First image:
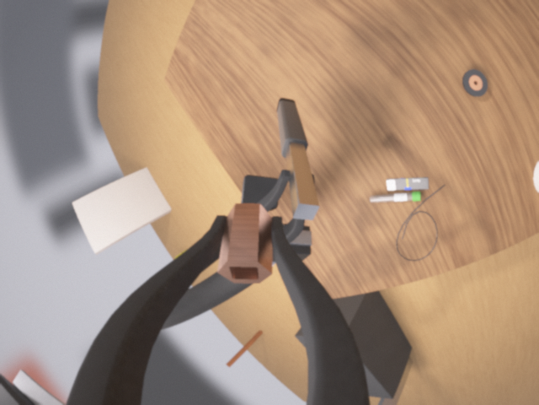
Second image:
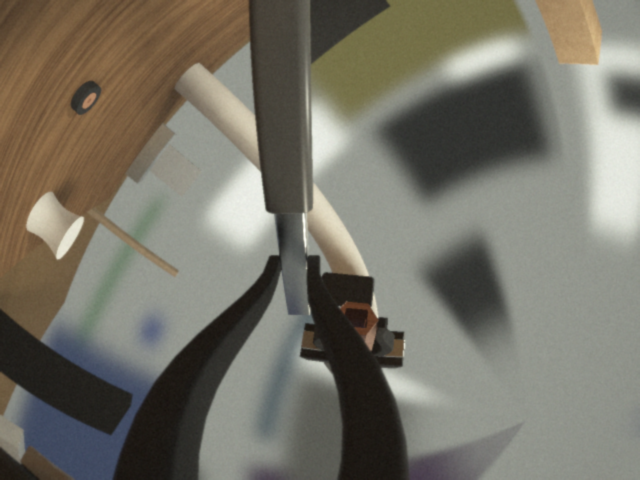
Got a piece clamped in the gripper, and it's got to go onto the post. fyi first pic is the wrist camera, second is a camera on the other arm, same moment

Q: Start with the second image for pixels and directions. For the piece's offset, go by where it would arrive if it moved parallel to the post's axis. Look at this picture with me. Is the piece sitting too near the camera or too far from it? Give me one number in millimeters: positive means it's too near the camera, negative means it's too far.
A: +5.7 mm
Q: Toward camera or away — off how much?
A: 5.7 mm toward the camera.
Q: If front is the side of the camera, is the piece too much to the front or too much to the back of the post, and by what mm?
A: Too much to the front, 5.7 mm.
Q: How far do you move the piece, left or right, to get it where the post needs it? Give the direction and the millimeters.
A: 32.2 mm left
